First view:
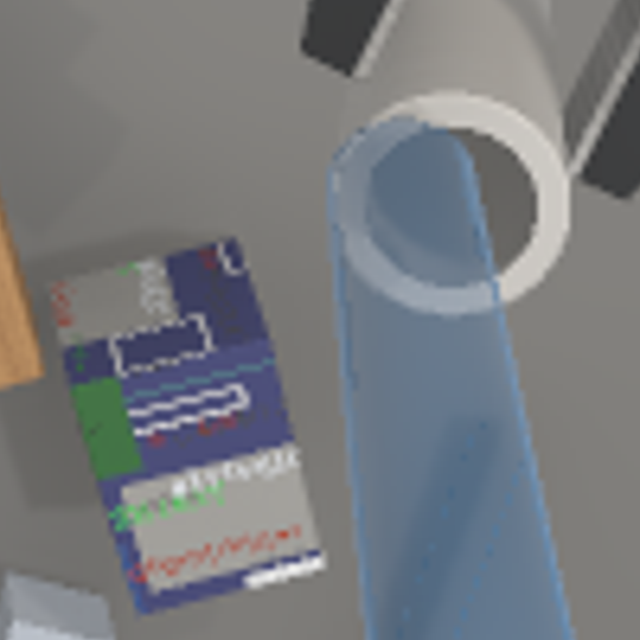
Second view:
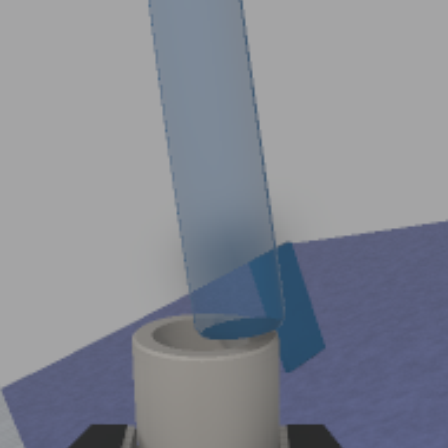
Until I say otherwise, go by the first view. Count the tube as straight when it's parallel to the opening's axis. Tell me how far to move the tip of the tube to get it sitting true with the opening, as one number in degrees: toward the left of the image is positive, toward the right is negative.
-5°

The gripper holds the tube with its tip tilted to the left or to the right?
The tip is tilted to the left.

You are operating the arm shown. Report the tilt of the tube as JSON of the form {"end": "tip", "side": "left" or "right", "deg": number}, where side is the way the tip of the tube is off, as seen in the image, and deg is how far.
{"end": "tip", "side": "left", "deg": 5}

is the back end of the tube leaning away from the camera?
yes

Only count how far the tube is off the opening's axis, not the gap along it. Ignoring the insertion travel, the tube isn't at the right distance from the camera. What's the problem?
It's too close to the camera.

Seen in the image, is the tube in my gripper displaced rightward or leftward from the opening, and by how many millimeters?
Leftward, 4.1 mm

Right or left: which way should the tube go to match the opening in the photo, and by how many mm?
Right, 4.1 mm
